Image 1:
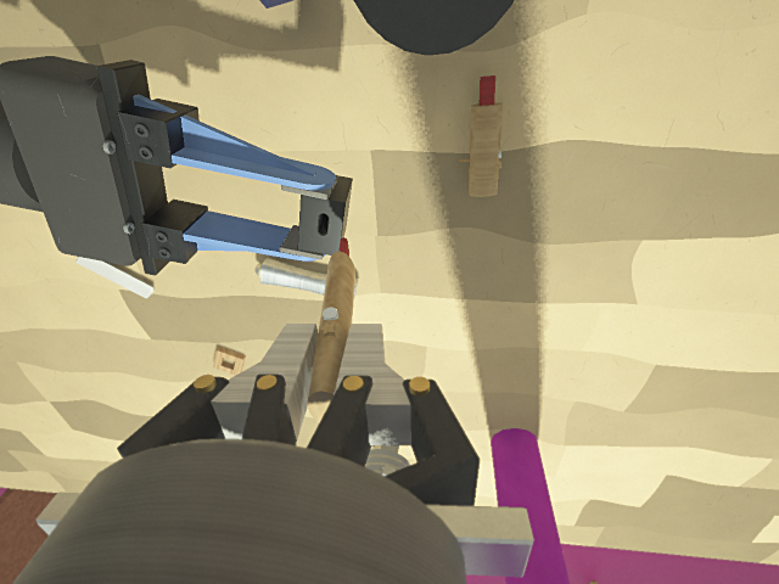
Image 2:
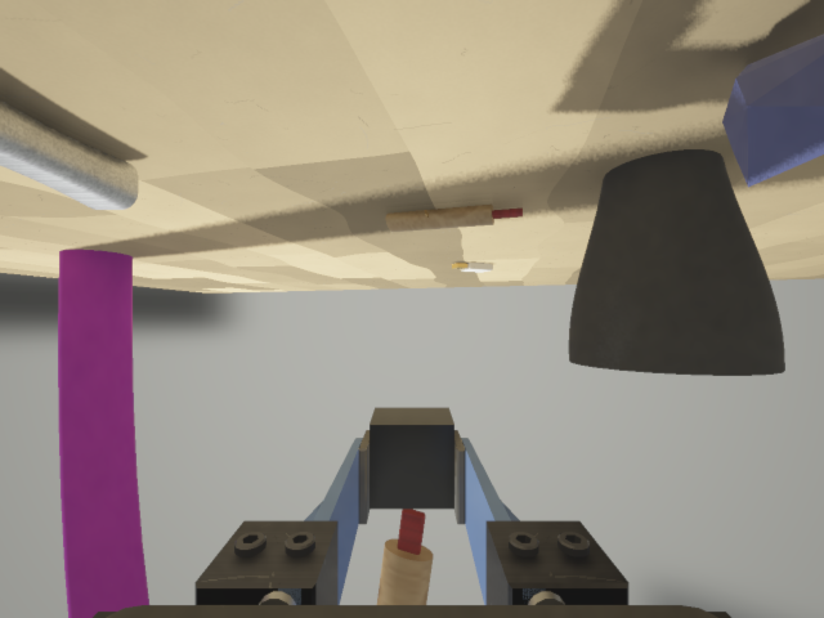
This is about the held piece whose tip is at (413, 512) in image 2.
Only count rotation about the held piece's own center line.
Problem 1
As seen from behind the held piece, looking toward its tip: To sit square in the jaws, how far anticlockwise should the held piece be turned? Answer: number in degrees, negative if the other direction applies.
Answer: 0.4
